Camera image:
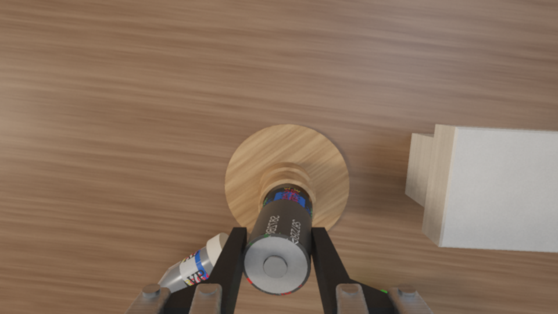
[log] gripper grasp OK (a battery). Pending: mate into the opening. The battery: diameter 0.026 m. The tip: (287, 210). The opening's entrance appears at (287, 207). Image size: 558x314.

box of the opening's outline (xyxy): [262, 183, 312, 231]
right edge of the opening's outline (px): (312, 205)
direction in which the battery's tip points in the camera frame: [0.11, -0.24, 0.96]
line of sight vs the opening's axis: 19 degrees
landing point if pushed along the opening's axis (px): (287, 207)
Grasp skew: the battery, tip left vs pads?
no
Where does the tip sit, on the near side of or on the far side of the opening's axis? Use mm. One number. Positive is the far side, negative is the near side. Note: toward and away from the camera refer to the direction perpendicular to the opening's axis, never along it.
-0.4
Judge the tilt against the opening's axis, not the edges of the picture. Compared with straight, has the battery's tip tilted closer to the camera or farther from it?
Closer to the camera.
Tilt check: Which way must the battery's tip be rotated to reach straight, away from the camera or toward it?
The tip must be rotated 4° away from the camera.
